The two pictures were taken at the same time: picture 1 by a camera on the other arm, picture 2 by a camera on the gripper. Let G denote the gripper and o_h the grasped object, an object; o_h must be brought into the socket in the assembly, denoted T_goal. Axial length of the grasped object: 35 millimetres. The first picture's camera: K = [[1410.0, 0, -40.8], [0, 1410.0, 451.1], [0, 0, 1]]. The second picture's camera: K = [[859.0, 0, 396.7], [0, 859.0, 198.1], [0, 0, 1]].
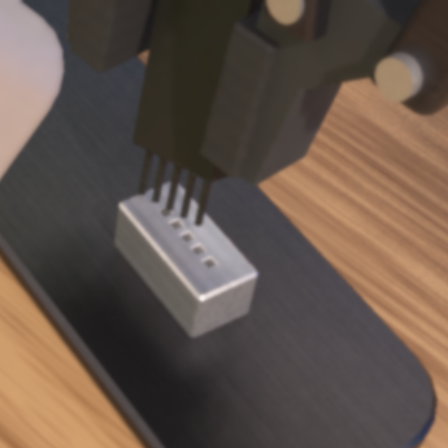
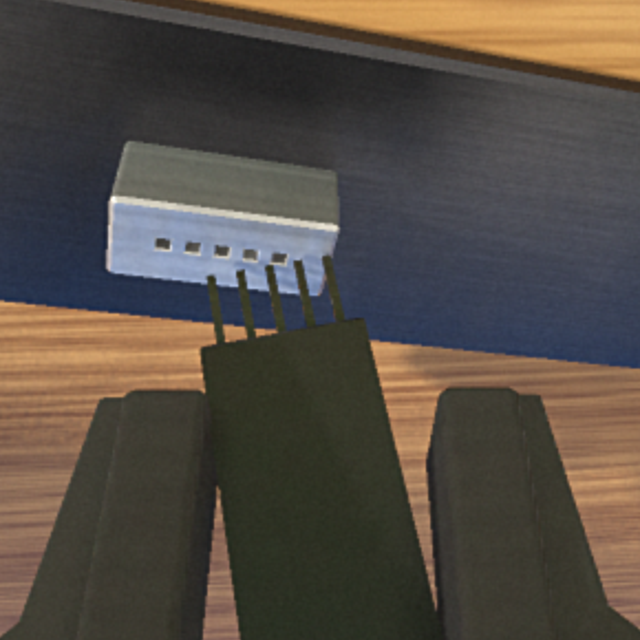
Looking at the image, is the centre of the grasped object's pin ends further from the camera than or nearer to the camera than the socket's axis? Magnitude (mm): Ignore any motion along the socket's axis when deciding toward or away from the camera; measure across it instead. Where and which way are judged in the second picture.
0.1 mm further

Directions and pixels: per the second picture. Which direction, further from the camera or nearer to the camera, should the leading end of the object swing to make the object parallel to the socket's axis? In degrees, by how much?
16.3 deg further

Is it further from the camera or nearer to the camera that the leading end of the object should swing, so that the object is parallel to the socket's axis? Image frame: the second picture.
Further

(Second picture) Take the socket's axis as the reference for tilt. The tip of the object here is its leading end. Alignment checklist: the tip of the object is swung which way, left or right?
left

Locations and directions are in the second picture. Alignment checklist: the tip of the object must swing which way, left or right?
right

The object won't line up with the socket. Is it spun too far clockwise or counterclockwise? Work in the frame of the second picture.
It's spun 10.6° too far counterclockwise.

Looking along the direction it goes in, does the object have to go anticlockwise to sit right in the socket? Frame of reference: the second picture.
No
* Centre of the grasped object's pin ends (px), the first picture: (169, 209)
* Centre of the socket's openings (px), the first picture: (187, 236)
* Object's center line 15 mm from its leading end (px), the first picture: (191, 100)
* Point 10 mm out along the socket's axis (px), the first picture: (197, 181)
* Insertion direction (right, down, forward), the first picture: [0.01, 0.56, 0.83]
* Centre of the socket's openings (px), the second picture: (221, 252)
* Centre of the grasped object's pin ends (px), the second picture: (269, 267)
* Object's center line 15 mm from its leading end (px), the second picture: (301, 432)
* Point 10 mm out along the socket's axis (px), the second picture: (211, 340)
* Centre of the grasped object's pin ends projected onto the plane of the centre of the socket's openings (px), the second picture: (269, 256)
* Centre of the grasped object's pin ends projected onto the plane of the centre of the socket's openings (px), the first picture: (168, 216)

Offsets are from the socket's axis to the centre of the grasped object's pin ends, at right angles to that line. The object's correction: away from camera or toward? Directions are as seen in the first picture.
Toward the camera.

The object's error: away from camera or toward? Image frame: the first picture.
Away from the camera.

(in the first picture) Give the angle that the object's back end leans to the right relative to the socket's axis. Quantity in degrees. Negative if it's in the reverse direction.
1.8
